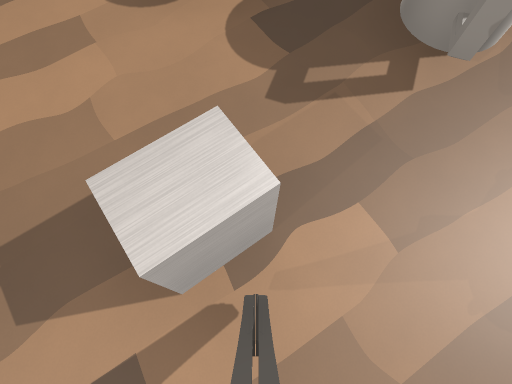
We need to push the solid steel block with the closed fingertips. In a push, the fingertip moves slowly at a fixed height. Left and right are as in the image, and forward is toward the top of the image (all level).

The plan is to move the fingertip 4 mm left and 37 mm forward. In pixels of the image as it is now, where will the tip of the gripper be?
(247, 216)

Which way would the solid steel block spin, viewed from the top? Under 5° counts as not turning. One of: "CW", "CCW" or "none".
CCW
